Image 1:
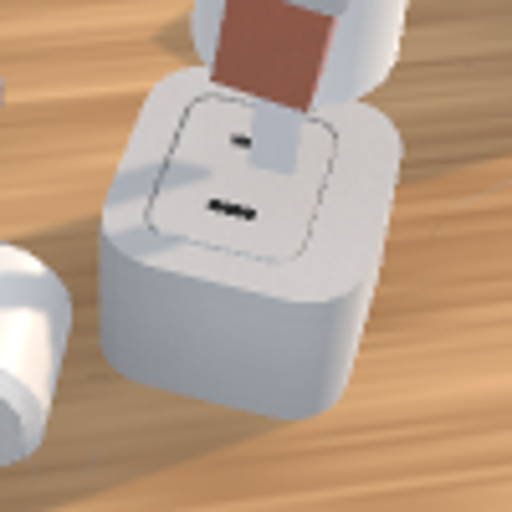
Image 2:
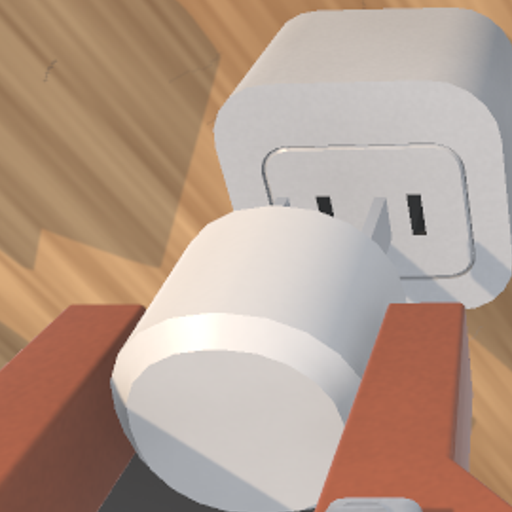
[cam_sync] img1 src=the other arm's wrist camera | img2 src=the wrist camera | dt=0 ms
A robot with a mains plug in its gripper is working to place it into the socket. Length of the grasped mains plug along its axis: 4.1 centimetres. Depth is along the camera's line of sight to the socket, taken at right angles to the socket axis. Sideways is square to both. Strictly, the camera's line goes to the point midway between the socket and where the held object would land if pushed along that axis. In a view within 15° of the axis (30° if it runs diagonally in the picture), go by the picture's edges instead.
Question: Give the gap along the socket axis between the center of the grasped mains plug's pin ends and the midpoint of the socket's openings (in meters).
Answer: 0.007 m

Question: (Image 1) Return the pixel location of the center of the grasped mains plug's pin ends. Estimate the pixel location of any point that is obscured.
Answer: (283, 135)

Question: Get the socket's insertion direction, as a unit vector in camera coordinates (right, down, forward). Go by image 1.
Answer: [-0.06, 0.61, 0.79]

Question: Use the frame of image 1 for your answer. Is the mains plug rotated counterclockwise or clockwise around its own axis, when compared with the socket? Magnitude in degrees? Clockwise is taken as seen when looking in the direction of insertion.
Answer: clockwise, 1.3°

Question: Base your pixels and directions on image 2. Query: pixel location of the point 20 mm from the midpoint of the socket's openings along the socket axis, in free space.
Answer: (340, 300)

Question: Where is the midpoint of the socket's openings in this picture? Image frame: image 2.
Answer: (371, 215)

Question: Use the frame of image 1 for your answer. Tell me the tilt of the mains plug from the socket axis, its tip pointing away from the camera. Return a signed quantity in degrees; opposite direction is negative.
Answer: 0.0

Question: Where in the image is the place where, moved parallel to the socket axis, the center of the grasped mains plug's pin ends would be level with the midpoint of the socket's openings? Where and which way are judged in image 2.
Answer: (347, 188)

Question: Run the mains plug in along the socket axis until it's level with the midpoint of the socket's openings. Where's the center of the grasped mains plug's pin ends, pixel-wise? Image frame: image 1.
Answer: (279, 170)

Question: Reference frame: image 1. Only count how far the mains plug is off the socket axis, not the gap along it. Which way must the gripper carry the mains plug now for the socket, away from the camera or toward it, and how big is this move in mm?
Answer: Toward the camera, 2 mm.

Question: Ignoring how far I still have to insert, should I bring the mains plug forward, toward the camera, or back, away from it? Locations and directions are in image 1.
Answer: I should bring it forward.

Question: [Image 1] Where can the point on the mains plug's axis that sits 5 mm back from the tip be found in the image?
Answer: (286, 110)

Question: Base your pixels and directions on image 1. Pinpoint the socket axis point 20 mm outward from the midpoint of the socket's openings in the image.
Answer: (253, 76)

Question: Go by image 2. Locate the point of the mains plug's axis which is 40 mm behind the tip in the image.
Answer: (243, 430)

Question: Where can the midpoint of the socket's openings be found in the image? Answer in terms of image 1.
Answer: (243, 176)

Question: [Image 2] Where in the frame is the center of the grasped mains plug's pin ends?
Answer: (335, 216)
